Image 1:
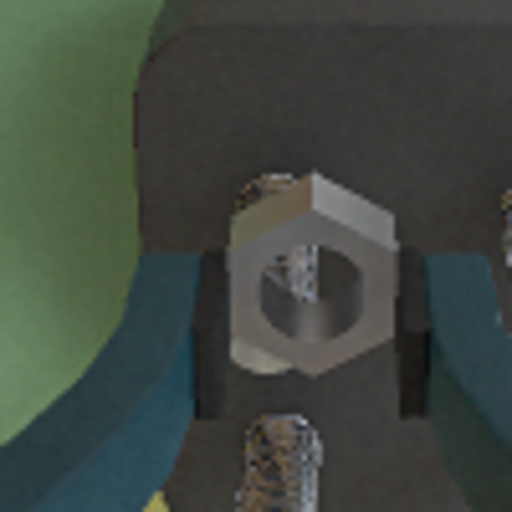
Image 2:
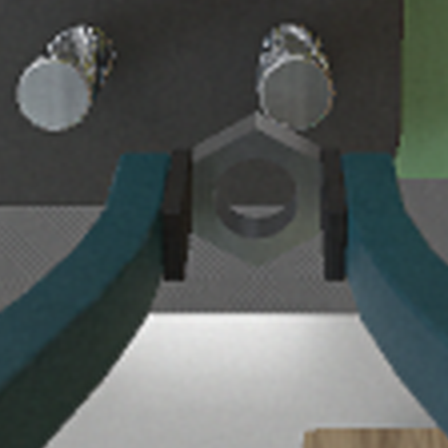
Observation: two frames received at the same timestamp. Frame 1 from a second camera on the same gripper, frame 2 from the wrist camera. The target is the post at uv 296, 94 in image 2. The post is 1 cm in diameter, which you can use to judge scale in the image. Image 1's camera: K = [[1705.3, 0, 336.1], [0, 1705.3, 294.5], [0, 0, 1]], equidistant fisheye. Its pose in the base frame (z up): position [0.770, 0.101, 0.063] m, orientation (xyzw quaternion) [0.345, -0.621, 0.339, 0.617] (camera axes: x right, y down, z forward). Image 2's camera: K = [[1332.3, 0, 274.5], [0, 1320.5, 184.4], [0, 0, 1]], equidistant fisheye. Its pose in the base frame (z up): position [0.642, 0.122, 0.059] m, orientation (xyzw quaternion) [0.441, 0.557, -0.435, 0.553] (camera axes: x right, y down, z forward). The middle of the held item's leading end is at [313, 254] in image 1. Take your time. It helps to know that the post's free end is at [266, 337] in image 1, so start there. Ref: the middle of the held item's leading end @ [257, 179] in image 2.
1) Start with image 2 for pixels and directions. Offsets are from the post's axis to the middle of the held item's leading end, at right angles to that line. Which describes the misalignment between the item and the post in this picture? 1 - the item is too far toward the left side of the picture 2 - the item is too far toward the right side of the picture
1

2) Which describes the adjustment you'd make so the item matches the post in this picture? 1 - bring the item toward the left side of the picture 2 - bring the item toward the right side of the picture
2

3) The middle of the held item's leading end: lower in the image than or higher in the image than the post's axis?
Lower

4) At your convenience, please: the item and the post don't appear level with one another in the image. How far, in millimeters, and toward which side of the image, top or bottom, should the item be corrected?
Toward the top, 11.0 mm
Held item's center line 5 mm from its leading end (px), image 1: [313, 277]
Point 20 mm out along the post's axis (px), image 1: [257, 446]
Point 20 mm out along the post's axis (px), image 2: [300, 128]
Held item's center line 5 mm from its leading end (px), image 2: [256, 190]
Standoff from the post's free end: 2.0 mm
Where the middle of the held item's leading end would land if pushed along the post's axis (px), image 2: [257, 175]
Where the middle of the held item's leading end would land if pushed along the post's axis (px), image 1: [314, 245]

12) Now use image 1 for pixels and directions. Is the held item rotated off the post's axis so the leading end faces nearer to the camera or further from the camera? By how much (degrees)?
Further, 2°
